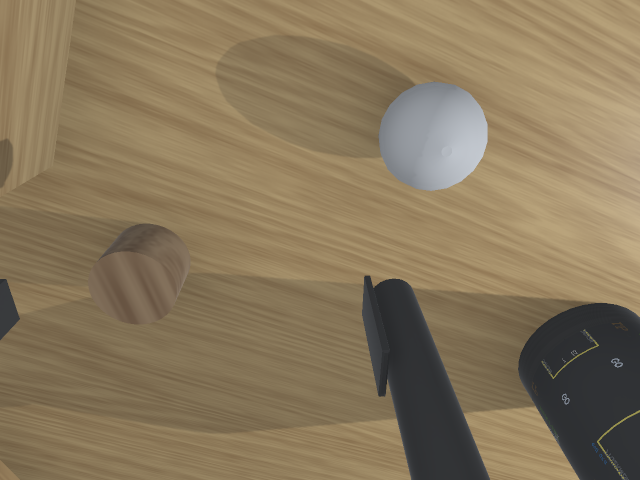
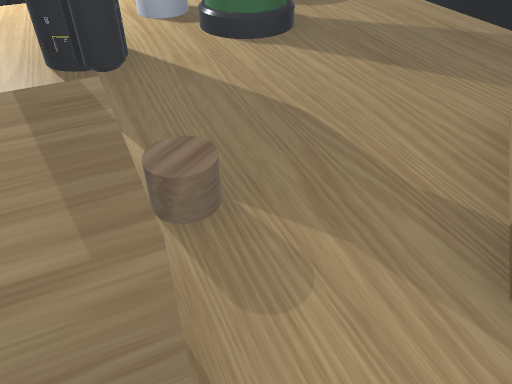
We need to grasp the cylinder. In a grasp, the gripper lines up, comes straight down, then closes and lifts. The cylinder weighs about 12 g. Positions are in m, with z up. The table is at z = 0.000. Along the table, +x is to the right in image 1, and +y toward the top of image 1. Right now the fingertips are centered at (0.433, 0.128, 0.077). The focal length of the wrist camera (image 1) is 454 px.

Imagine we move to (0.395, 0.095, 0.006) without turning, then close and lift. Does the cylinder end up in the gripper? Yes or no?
Yes

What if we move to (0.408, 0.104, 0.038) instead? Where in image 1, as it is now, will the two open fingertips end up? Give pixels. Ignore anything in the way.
(23, 296) and (275, 293)

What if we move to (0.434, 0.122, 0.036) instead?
(90, 246) and (350, 244)

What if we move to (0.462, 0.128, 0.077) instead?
(130, 296) and (473, 292)

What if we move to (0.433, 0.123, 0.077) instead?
(19, 315) and (362, 311)

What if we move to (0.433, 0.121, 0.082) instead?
(10, 334) and (364, 329)
